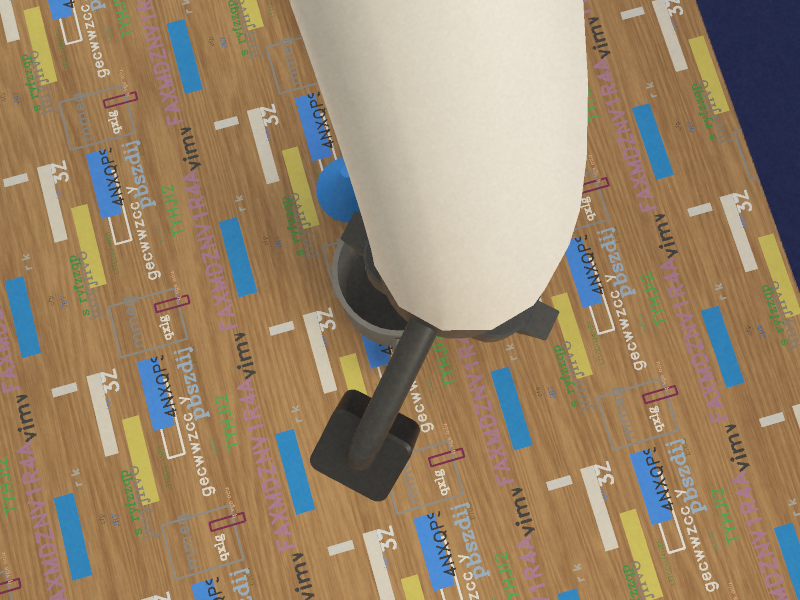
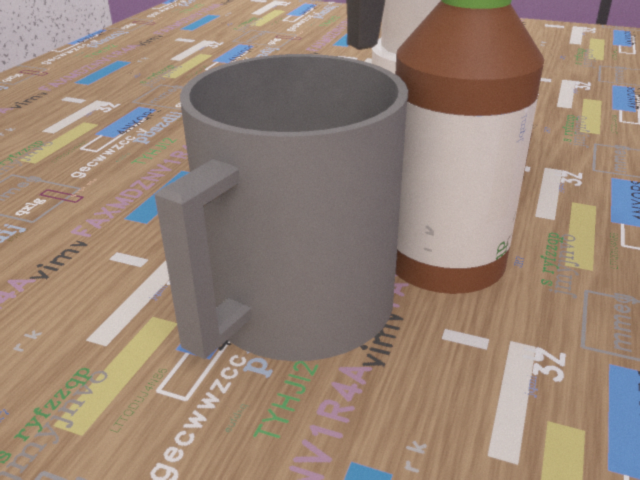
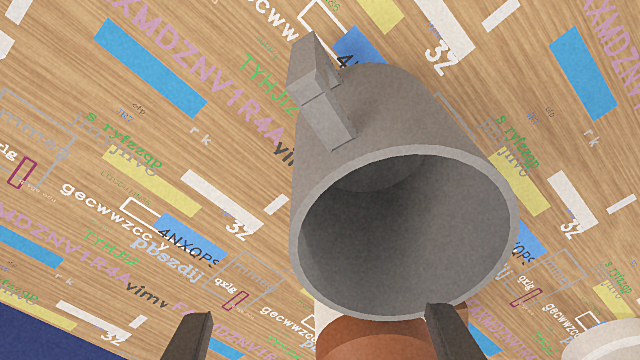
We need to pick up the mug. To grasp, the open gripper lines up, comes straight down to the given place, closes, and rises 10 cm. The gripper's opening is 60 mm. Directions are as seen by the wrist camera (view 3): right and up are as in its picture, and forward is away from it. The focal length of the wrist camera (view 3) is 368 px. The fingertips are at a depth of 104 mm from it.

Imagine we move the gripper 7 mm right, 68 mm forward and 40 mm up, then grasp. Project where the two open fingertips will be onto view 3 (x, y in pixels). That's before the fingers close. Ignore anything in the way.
[269, 175] and [397, 171]

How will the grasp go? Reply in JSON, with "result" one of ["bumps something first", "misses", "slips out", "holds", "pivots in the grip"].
{"result": "holds"}
